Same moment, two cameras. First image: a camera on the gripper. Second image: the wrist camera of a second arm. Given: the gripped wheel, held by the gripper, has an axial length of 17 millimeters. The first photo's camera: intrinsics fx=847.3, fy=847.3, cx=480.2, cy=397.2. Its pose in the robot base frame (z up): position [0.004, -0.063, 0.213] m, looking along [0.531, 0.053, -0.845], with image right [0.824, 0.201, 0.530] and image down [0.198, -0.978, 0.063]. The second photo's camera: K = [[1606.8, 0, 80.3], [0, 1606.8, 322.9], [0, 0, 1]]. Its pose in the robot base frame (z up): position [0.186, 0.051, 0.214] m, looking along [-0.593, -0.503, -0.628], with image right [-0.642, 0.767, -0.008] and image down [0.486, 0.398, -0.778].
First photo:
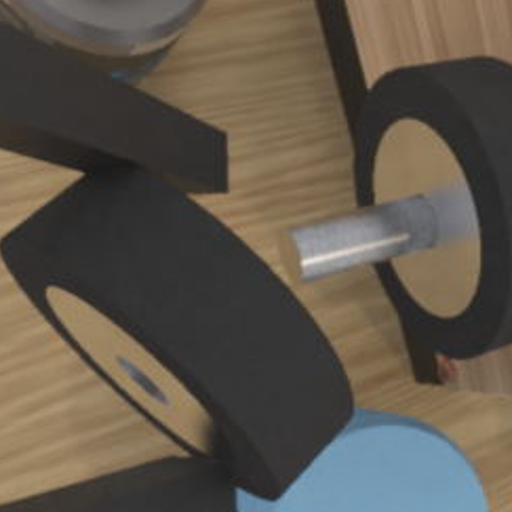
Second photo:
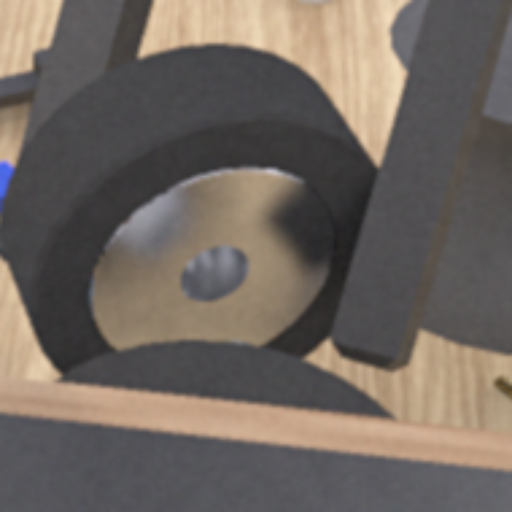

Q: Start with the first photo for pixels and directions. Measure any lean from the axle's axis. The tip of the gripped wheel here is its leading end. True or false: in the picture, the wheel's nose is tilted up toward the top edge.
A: True

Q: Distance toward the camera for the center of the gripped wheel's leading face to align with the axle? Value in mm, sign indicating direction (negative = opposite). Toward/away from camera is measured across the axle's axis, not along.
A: -5

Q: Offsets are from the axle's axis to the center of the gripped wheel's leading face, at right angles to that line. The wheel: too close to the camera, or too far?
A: Too close

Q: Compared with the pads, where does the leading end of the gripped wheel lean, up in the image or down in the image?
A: up
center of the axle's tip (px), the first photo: (289, 255)
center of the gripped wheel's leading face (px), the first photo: (225, 304)
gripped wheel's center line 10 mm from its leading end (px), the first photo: (179, 347)
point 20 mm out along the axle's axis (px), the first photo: (171, 285)
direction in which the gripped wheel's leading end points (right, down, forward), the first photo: [0.59, -0.70, 0.40]
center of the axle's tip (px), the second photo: (237, 369)
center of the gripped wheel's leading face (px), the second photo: (215, 274)
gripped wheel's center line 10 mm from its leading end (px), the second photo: (191, 229)
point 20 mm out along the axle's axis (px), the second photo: (251, 280)
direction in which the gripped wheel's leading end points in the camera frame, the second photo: [0.27, 0.66, -0.70]
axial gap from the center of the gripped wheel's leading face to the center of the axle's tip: 14 mm
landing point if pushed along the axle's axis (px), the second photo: (203, 337)
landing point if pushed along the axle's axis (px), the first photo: (308, 282)
